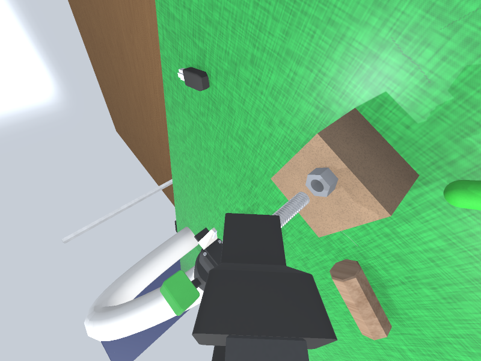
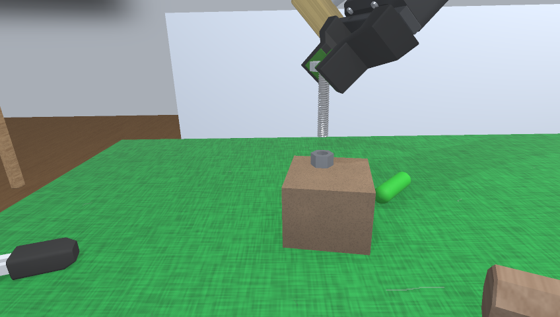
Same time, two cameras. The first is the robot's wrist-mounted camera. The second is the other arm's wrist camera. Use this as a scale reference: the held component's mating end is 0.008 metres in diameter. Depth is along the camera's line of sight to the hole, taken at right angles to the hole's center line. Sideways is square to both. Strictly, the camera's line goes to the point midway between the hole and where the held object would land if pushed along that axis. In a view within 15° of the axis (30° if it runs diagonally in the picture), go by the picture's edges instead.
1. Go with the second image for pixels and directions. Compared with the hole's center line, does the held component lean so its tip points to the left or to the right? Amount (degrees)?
0°
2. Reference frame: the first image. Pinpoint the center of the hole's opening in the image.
[317, 185]
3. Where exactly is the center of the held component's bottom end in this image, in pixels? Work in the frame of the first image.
[303, 197]
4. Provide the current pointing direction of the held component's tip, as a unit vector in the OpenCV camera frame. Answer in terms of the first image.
[0.73, -0.48, 0.48]
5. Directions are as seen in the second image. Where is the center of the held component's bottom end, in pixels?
[322, 135]
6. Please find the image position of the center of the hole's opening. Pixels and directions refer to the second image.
[322, 153]
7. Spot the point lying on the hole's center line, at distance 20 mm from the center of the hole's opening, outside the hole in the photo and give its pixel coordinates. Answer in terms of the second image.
[323, 126]
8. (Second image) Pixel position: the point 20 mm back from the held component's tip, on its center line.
[323, 108]
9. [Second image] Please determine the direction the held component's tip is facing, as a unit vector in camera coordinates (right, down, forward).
[0.02, 0.94, 0.35]
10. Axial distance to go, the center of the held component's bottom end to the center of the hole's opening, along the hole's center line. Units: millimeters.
12.9 mm
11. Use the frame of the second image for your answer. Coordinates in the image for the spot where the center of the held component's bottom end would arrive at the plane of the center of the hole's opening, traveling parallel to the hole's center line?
[322, 153]
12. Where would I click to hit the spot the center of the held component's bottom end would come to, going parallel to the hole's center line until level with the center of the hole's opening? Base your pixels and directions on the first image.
[316, 185]
